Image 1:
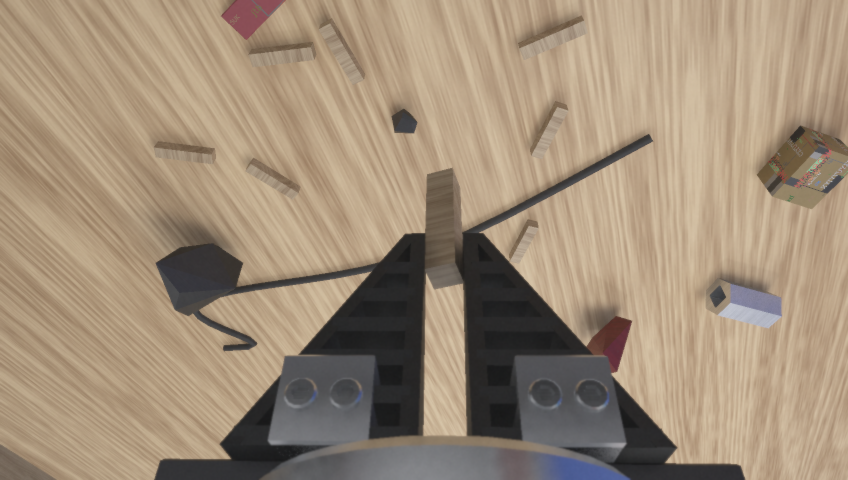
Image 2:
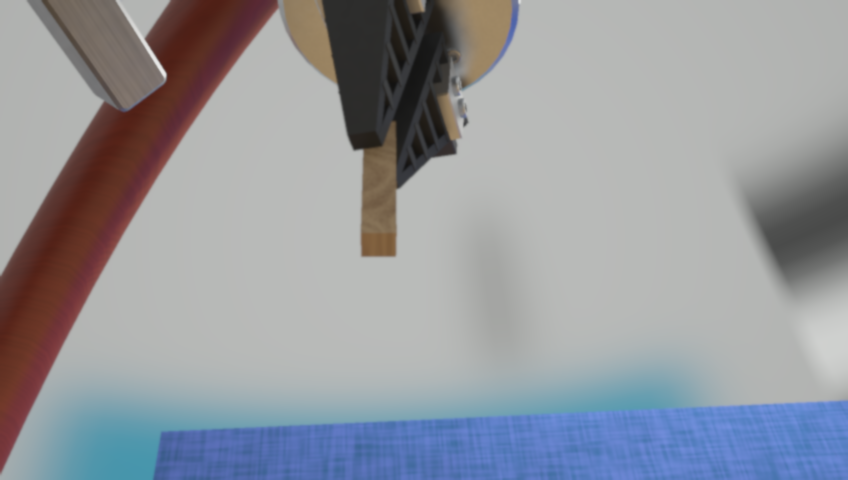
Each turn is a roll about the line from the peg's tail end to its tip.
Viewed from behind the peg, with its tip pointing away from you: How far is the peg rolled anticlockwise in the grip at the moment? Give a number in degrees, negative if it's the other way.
17
